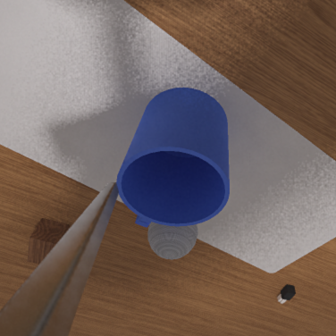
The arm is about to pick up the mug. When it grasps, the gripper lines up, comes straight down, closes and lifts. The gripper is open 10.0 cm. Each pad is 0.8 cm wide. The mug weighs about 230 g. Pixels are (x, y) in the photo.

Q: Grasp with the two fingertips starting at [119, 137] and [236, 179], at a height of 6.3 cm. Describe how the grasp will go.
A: It's held firmly, and lifts cleanly.
